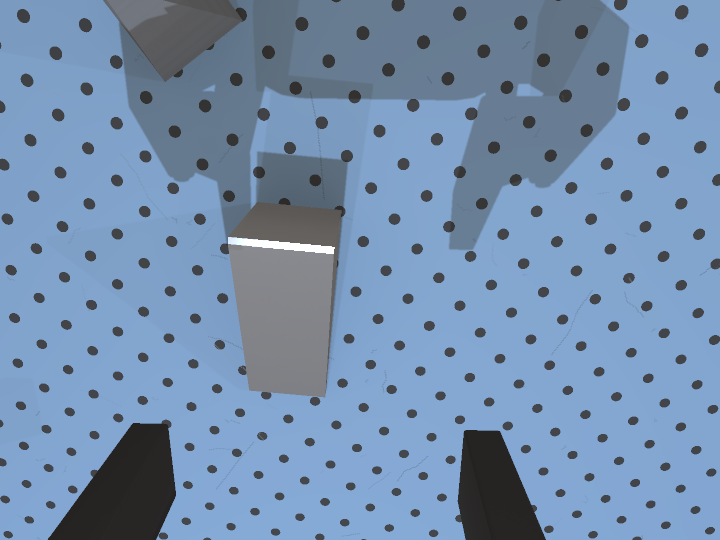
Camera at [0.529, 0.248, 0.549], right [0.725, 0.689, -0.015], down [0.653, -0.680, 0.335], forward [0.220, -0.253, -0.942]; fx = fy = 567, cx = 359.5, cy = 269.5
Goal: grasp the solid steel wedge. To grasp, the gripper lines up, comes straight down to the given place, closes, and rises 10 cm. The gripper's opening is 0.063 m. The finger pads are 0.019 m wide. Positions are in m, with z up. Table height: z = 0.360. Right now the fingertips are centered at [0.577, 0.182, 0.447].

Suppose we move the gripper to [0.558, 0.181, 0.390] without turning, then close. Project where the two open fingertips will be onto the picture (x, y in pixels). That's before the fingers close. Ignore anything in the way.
[181, 302] and [386, 306]

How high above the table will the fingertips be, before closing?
0.030 m

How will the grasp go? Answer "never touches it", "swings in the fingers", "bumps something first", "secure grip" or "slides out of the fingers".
secure grip
